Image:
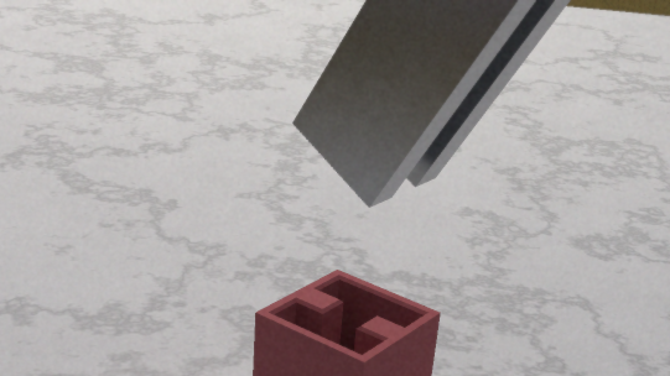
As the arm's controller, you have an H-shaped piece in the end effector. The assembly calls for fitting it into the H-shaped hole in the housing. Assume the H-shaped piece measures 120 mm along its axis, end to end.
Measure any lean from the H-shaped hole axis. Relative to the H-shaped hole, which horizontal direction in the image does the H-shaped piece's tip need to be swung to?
Right
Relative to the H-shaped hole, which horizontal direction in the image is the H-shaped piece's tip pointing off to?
Left
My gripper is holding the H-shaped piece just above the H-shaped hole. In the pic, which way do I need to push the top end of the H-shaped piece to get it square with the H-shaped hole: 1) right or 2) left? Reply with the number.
2
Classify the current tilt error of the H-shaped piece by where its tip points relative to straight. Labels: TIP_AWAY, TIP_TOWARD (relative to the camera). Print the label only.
TIP_AWAY
